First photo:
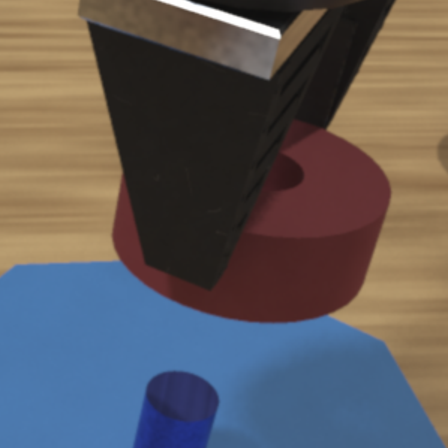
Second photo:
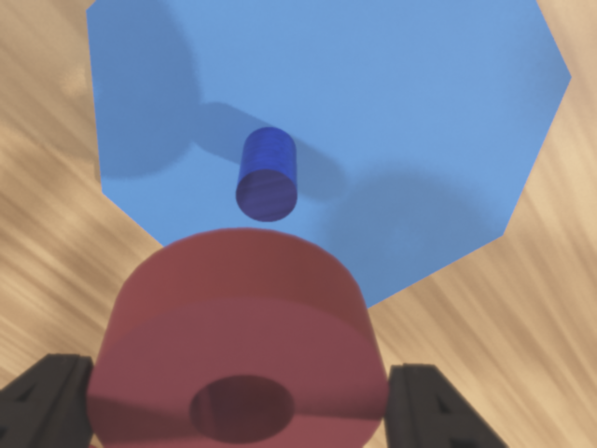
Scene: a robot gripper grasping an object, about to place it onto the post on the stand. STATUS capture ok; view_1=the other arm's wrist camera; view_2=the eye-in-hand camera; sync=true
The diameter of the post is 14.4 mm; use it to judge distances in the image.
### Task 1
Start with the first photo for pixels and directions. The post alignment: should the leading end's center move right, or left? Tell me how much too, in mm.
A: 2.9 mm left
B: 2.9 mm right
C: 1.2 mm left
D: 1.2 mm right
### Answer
A
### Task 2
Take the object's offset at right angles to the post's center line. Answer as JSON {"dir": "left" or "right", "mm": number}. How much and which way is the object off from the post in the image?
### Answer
{"dir": "right", "mm": 2.9}
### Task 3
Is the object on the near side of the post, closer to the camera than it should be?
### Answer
Yes
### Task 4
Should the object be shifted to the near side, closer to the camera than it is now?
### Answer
No
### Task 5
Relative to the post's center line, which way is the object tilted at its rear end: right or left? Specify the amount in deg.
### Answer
1° left
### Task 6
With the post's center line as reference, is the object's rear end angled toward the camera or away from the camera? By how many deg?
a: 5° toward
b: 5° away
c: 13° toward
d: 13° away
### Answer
b
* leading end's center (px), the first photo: [236, 250]
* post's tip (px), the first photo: [182, 395]
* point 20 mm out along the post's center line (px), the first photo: [202, 318]
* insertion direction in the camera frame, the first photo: [-0.06, 0.74, 0.67]
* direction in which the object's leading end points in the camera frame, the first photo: [-0.07, 0.80, 0.60]
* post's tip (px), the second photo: [266, 196]
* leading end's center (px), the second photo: [242, 331]
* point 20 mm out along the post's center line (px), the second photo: [262, 248]
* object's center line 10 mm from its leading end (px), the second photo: [242, 377]
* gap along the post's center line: 39.0 mm
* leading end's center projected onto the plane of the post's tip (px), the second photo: [255, 209]
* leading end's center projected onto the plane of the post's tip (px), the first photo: [194, 410]
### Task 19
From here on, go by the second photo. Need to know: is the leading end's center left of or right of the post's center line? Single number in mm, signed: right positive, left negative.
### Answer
-2.3
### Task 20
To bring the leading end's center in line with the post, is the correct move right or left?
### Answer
right
